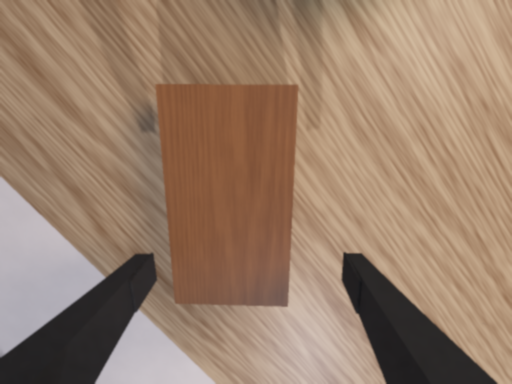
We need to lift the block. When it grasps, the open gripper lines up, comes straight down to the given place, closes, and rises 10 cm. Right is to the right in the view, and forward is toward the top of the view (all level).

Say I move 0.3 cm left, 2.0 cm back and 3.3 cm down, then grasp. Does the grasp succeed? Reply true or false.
true

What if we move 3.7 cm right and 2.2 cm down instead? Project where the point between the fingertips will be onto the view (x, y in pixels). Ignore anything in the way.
(314, 246)

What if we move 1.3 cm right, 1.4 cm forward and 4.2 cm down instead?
(272, 210)

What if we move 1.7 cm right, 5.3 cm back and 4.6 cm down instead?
(276, 297)
